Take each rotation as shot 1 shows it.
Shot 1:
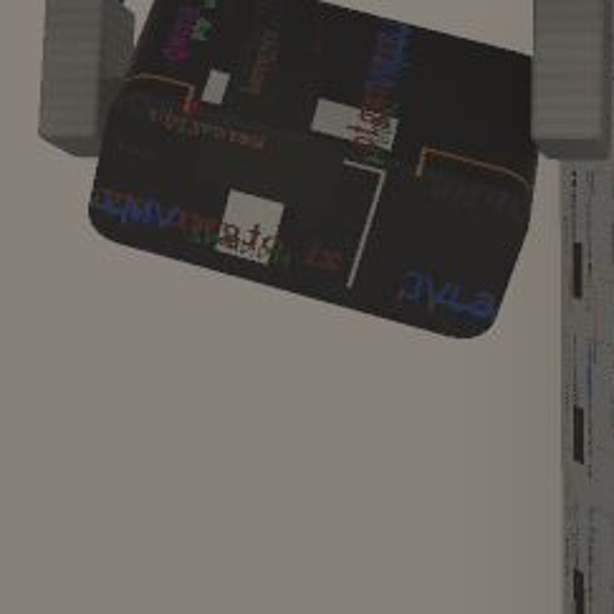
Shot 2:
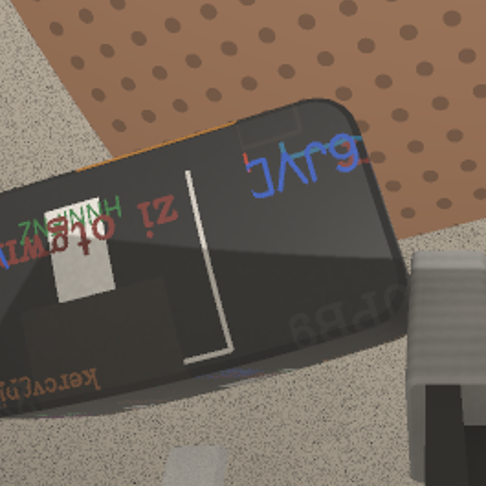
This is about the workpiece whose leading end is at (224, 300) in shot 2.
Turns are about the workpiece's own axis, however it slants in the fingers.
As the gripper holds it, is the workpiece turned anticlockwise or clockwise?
Clockwise
